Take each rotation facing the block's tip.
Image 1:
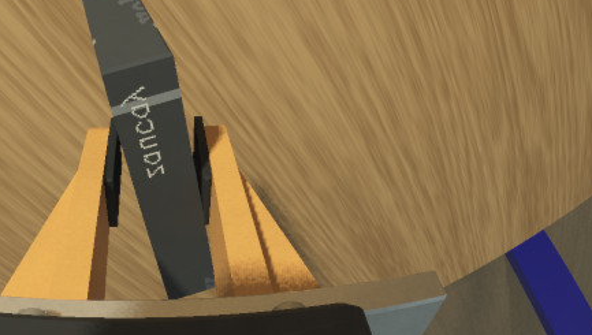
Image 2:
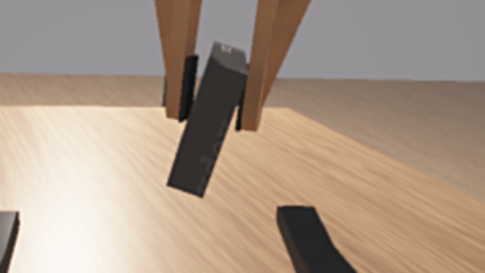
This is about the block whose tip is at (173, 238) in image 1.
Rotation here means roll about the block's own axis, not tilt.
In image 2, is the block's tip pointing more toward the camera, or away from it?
Toward
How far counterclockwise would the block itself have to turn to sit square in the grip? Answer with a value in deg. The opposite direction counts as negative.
12
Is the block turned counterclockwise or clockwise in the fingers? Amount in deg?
Clockwise, 12 degrees
